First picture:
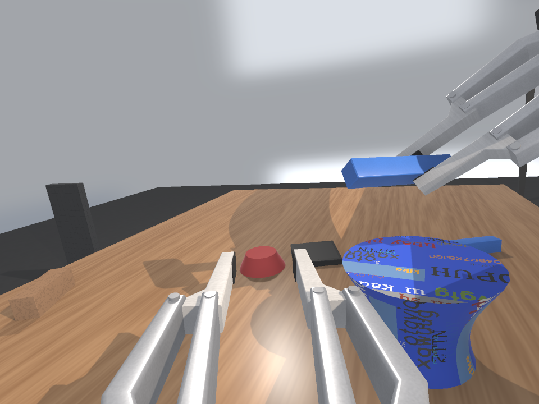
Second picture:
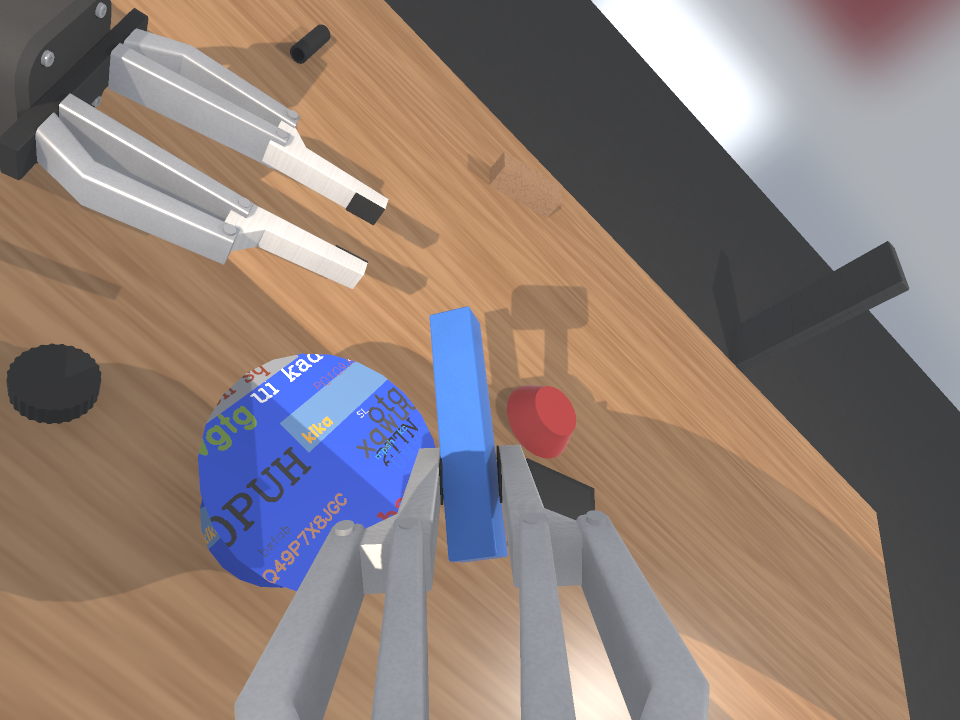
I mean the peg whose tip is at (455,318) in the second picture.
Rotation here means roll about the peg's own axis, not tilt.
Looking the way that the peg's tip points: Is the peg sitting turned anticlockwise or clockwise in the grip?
Anticlockwise
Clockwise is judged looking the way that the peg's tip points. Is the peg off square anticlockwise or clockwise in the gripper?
Anticlockwise
